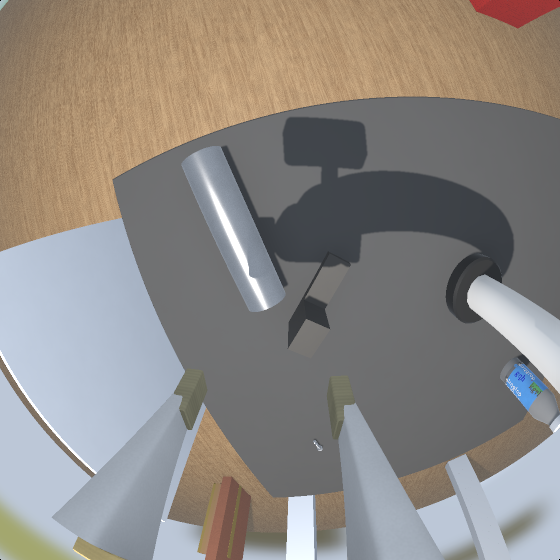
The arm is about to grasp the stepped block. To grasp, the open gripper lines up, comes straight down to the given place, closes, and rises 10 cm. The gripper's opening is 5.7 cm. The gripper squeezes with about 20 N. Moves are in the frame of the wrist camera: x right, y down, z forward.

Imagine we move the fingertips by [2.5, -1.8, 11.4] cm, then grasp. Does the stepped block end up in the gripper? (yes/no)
no
